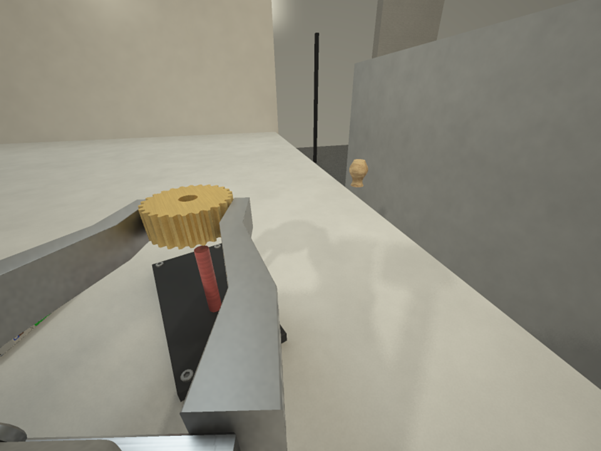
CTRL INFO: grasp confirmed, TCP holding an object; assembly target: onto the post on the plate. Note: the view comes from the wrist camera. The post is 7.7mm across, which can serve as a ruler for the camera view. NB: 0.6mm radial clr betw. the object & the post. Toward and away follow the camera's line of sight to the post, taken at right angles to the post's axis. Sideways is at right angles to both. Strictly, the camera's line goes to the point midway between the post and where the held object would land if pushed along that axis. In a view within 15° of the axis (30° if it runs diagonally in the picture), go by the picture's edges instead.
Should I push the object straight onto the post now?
Yes. It's lined up and straight, so push it straight on.
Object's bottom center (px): (195, 226)
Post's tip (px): (201, 249)
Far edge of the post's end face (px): (200, 245)
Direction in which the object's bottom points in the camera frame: [0.01, 0.88, 0.47]
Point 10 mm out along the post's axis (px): (197, 233)
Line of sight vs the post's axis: 60°
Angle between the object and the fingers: 90°
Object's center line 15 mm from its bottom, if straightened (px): (188, 199)
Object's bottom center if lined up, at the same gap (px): (195, 226)
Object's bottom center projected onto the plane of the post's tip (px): (200, 249)
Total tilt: 0°
